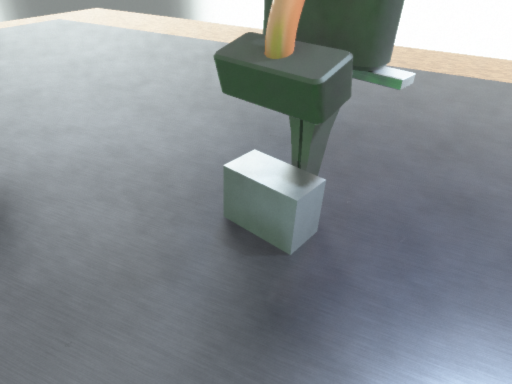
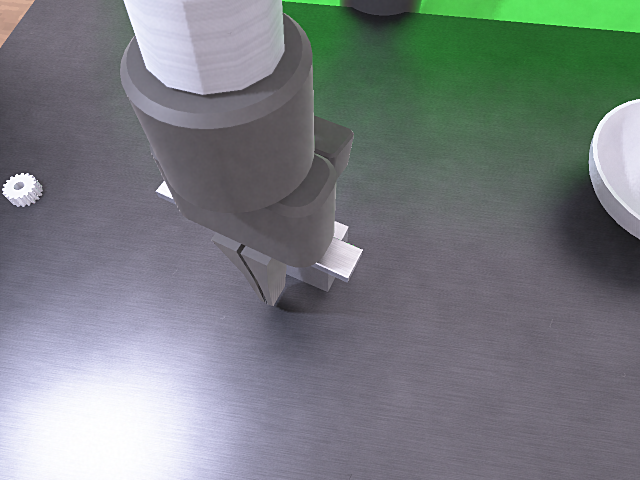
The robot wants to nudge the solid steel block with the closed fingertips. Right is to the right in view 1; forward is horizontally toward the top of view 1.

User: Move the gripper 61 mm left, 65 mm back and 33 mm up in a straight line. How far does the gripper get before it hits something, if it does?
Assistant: About 13 mm
